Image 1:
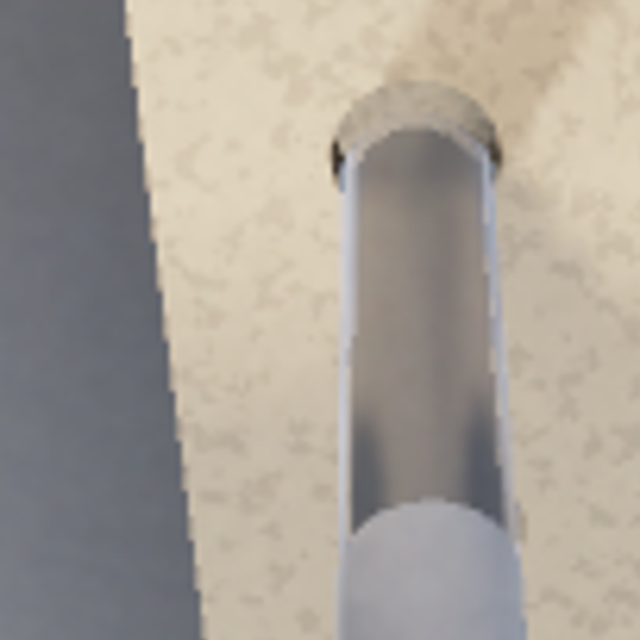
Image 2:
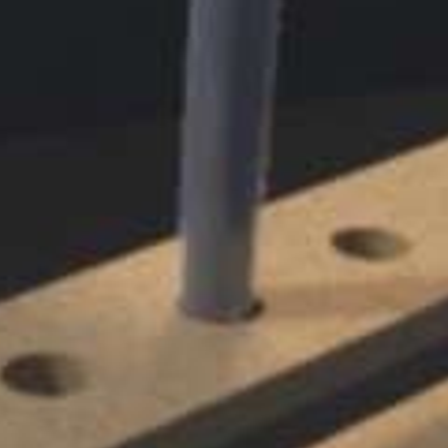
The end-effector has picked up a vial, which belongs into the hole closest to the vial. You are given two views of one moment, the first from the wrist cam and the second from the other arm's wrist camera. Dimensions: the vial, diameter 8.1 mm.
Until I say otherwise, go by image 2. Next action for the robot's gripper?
Move the vial 0.6 mm right and 0.7 mm farther from the camera. Then guide it straight in.
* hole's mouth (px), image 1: (415, 156)
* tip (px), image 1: (417, 171)
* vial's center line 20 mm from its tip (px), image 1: (422, 356)
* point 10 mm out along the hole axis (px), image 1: (418, 243)
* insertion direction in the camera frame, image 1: [-0.01, -0.53, 0.85]
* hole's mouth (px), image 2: (220, 304)
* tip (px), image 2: (215, 305)
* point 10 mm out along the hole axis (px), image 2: (227, 210)
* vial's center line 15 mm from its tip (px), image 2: (224, 162)
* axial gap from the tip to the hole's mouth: 0.1 mm
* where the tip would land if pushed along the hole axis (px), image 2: (215, 306)
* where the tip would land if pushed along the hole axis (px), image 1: (417, 170)
